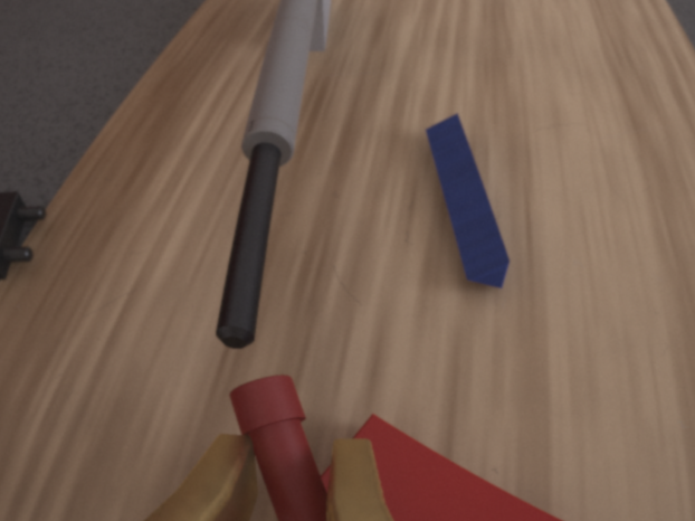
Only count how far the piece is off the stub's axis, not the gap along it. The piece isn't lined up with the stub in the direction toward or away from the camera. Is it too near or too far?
Too far

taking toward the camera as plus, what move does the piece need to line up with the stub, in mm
+4 mm

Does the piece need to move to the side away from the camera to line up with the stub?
No

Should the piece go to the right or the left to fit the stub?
It should go to the left.

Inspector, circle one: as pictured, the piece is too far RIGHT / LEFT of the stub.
Right

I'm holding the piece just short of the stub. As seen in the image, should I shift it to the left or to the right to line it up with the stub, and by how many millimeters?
To the left, 6 mm

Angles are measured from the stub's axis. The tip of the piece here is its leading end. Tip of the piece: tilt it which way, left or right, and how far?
23° to the right

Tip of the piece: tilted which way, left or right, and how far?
23° to the left

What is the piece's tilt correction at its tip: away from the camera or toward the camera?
The tip needs 10° away from the camera.
